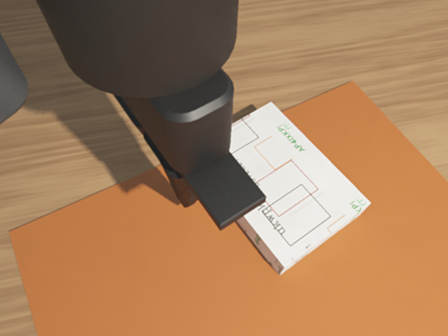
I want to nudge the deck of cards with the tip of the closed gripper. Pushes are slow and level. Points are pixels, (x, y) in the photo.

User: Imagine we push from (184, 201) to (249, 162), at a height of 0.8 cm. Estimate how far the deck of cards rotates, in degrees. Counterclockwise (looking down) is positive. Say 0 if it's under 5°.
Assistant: -20
